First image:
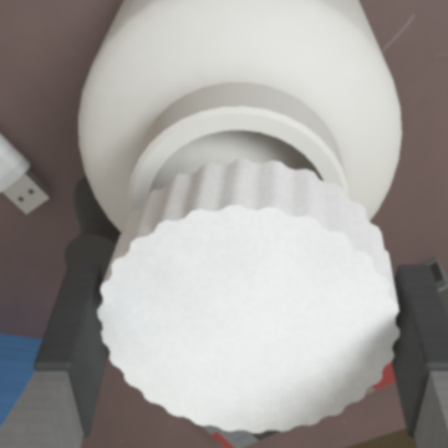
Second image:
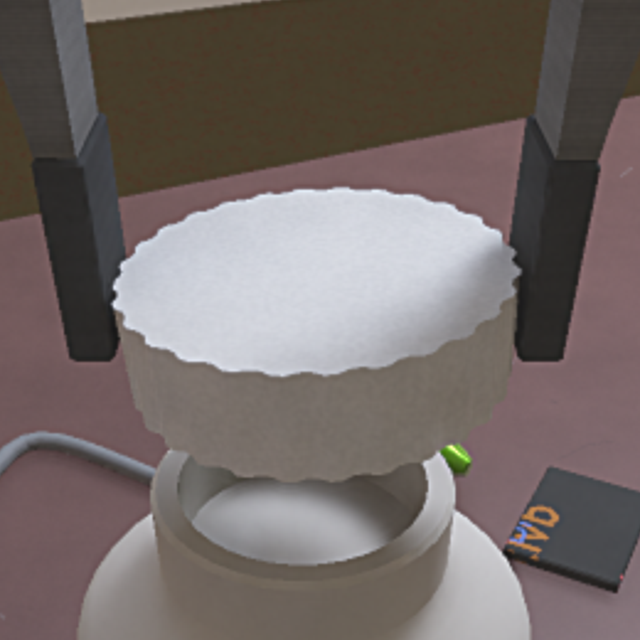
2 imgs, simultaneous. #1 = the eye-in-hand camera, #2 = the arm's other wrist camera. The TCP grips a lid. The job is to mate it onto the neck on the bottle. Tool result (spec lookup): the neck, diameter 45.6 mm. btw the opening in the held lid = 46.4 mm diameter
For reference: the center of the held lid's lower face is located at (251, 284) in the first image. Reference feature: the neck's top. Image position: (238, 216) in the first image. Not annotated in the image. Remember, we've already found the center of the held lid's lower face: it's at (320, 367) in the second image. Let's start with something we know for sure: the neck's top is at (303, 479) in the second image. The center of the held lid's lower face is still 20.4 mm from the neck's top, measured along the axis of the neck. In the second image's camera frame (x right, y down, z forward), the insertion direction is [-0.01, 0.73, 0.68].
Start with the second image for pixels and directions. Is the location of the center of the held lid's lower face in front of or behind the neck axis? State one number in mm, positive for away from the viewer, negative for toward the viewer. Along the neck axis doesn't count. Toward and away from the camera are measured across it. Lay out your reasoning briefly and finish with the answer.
The second image: leading end at (320, 367), neck at (303, 479)
The first image: leading end at (251, 284), neck at (238, 216)
Let g be the gap along the axis, d the offset away from the second image's camera, and s the offset to the right in the second image
s ≈ 2.6 mm
In the second image it looks 15.0 mm out along the axis: 0.79 g + 0.61 d - 0.01 s = 15.0
In the first image it looks 12.3 mm out along the axis: 0.53 g - 0.85 d - 0.03 s = 12.3
Solving: g = 20.4 mm, d = -1.8 mm
Final answer: -1.8
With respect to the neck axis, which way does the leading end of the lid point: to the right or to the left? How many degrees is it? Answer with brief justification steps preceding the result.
Leading end at (320, 367)
10 mm back along its center line: (316, 298)
If it were straight, that would be at (320, 298)
The difference has a component of 4.5 px to the left
At about 7.9 px/mm, that's 4.5 / 7.9 = 0.6 mm
Its back end leans asin(0.6 / 10) = 3° that way, so its leading end points to the right
Final answer: 3° right
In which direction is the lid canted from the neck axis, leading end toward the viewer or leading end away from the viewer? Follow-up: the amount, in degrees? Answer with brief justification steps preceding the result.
Leading end at (320, 367)
10 mm back along its center line: (316, 298)
If it were straight, that would be at (320, 298)
The difference has a component of 0.1 px away from the viewer
At about 3.77 px/mm, that's 0.1 / 3.77 = 0.0 mm
Its back end leans asin(0.0 / 10) = 0° that way
Final answer: 0°
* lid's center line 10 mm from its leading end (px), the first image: (248, 319)
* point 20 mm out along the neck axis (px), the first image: (237, 274)
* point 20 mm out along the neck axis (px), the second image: (301, 362)
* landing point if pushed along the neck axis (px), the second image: (320, 487)
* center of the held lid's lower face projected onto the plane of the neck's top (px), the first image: (251, 223)
